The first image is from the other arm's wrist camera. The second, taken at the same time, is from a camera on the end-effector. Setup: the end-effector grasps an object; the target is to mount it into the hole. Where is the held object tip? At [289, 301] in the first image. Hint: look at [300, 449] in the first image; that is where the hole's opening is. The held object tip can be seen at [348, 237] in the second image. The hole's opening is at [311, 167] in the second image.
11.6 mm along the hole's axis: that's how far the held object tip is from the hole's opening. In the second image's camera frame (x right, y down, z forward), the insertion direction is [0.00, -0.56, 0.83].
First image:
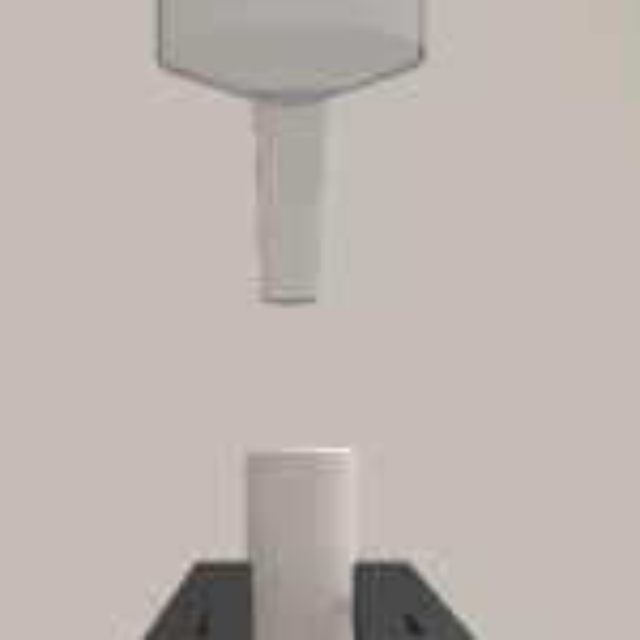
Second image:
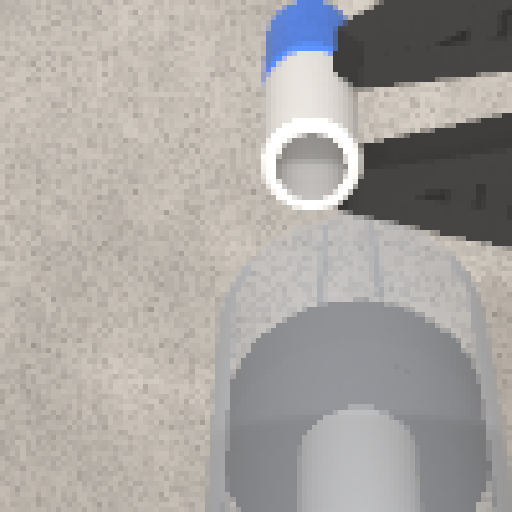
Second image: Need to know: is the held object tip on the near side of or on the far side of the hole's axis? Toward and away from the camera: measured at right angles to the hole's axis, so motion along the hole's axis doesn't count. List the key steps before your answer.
The second image: leading end at [348, 237], hole at [311, 167]
The first image: leading end at [289, 301], hole at [300, 449]
Let g be the gap along the axis, d the offset away from the second image's camera, and s the offset to the right in the second image
s ≈ 3.1 mm
In the second image it looks 5.9 mm out along the axis: 0.4 g + 0.92 d - 0.02 s = 5.9
In the first image it looks 11.7 mm out along the axis: 1.0 g + 0.01 d + 0.04 s = 11.7
Solving: g = 11.6 mm, d = 1.5 mm
Final answer: far side
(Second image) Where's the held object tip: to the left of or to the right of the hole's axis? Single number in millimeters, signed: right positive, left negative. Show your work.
Leading end at [348, 237], hole at [311, 167]
Gap along the axis ≈ 11.6 mm
Pushed straight in, it lands at [345, 181]
Its miss has a component of 34.3 px right
Scale that way ≈ 11.21 px/mm
Offset = 34.3 / 11.21 = 3.1 mm
Final answer: 3.1
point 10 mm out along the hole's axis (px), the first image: [300, 325]
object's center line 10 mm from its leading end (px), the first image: [289, 172]
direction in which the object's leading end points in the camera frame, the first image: [0.00, 1.00, 0.07]
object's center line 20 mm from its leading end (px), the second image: [352, 349]
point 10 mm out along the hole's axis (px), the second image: [311, 215]
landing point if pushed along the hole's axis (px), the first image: [289, 448]
